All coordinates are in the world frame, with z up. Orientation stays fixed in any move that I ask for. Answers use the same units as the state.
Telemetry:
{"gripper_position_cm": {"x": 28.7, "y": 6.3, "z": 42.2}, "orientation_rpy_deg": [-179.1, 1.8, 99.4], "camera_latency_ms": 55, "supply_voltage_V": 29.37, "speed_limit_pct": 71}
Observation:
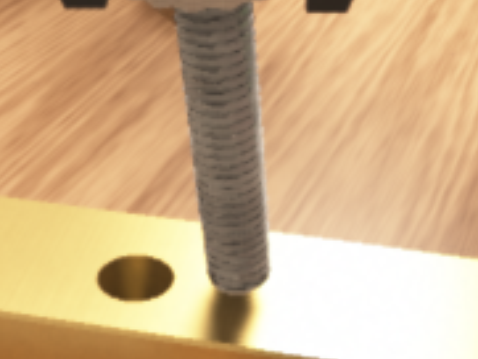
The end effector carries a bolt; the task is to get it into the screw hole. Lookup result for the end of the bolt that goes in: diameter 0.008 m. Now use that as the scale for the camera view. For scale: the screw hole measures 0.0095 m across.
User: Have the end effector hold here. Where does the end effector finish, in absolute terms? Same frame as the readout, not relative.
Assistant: {"x": 28.7, "y": 6.3, "z": 42.2}
